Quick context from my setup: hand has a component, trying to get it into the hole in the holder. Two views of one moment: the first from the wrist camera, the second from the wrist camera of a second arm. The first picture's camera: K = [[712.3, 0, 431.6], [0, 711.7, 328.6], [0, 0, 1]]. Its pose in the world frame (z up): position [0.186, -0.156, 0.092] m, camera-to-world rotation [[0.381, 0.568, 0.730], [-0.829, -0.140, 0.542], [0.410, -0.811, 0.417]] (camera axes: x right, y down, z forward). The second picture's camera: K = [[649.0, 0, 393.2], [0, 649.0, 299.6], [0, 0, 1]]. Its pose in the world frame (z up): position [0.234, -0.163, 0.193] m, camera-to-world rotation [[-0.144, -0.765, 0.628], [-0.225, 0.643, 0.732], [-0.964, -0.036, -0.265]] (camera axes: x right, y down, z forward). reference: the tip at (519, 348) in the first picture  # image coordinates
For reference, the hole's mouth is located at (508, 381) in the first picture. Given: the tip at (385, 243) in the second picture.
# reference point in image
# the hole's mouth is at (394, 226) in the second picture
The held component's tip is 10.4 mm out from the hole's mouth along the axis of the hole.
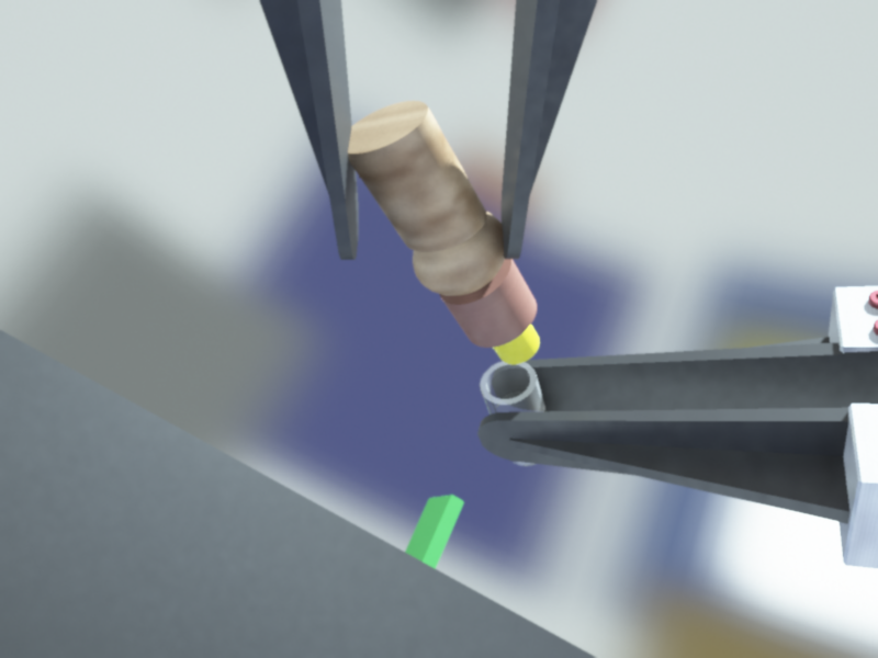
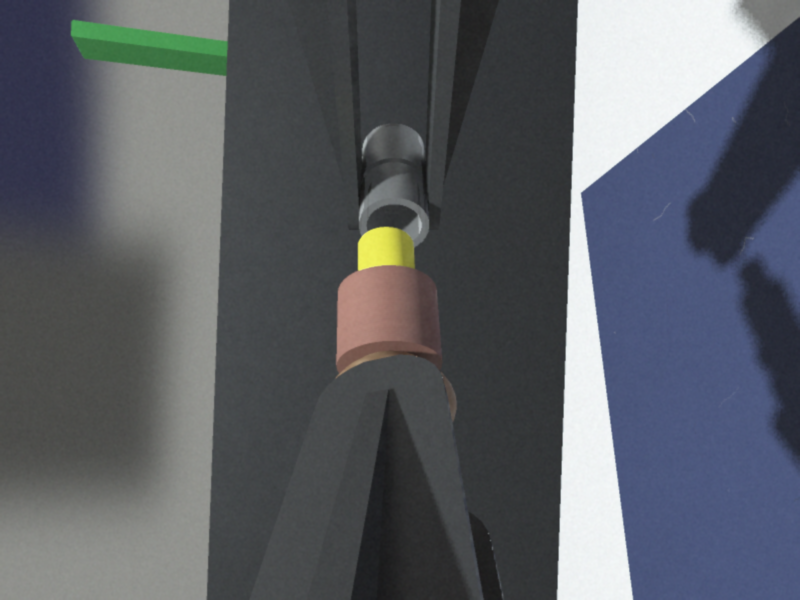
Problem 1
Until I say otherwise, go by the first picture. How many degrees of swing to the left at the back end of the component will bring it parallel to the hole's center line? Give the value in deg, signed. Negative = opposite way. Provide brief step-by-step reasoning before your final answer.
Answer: Tip at (519, 348)
50 mm back along its center line: (414, 177)
If it were straight, that would be at (465, 164)
The difference has a component of 53.6 px to the left
At about 5.51 px/mm, that's 53.6 / 5.51 = 9.7 mm
Its back end leans asin(9.7 / 50) = 11° that way, so its tip points to the right
Final answer: -11
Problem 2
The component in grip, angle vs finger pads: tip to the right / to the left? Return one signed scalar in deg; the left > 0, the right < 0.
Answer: -28
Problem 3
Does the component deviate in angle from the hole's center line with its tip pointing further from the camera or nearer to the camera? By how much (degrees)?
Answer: 3° nearer
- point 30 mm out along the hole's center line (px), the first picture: (478, 291)
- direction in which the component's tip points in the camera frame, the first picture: [0.46, 0.65, 0.61]
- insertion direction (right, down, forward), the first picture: [0.28, 0.68, 0.68]
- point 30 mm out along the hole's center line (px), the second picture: (395, 345)
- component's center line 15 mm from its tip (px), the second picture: (388, 316)
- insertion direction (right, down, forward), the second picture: [-0.01, -0.72, 0.69]
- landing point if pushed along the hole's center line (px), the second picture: (386, 207)
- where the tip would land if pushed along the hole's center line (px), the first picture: (528, 377)
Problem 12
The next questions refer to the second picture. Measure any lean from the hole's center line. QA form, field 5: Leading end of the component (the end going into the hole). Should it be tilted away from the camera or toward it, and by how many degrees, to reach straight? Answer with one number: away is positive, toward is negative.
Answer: 12°
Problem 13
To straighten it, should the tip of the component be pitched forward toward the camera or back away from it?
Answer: The tip should be pitched back away from the camera.
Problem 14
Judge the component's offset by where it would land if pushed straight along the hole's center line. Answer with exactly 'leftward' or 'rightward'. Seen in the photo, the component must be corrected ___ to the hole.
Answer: rightward
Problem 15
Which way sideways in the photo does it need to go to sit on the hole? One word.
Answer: right
